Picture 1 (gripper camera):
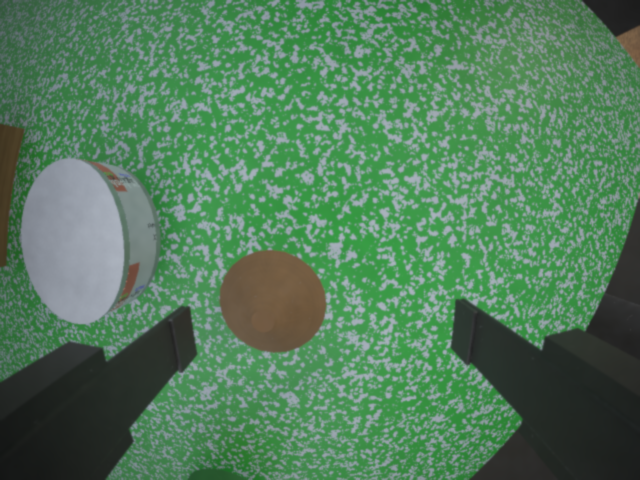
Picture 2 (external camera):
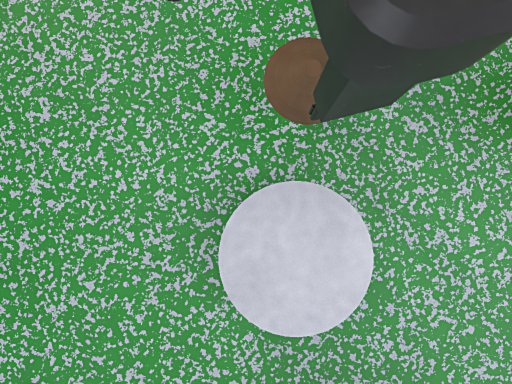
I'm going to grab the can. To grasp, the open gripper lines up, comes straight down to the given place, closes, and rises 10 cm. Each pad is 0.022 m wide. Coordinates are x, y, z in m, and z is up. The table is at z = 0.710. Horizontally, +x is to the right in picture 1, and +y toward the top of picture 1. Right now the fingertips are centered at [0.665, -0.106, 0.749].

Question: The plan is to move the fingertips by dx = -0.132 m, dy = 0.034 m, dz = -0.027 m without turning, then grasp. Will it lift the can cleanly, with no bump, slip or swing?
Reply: Yes.
